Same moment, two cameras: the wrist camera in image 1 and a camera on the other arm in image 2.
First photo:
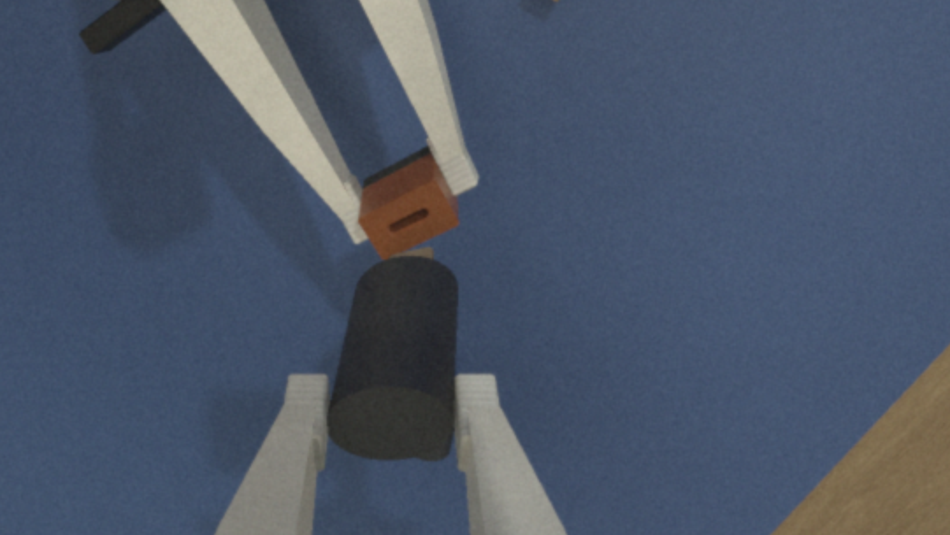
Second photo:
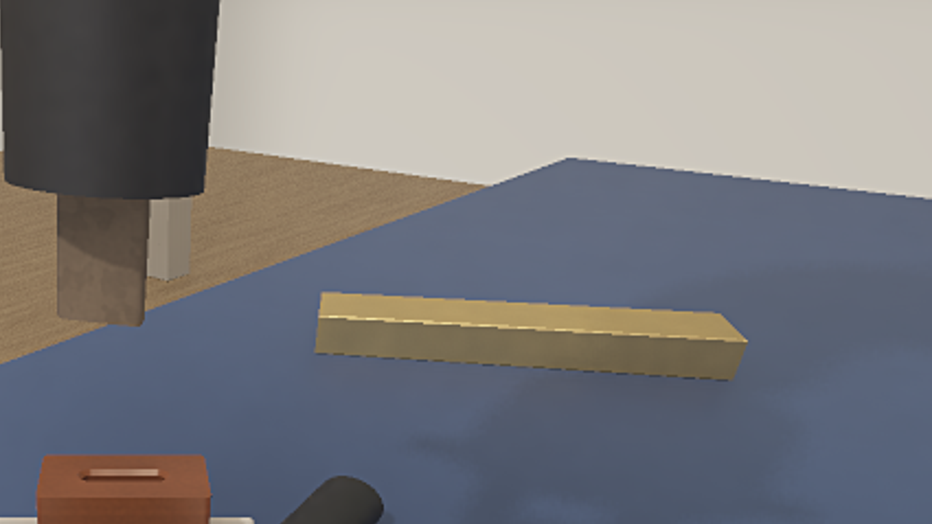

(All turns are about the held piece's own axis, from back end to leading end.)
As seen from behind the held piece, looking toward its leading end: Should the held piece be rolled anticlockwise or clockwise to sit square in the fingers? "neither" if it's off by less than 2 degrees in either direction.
Clockwise
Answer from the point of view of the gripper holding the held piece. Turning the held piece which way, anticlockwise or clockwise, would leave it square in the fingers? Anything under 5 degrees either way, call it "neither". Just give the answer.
Clockwise
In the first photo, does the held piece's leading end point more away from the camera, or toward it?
Away
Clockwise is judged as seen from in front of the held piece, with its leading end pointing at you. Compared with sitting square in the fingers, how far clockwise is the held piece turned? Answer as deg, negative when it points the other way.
+16.7
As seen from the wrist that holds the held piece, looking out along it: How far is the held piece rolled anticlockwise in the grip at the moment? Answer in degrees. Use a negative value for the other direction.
+16.7
